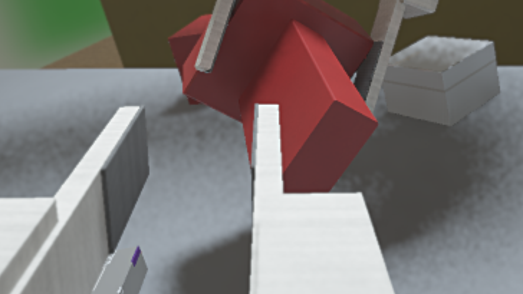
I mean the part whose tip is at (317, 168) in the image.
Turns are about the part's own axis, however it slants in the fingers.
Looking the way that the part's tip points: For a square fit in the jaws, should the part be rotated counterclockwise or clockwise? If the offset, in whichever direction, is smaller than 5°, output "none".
clockwise

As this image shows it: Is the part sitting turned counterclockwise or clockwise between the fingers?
clockwise
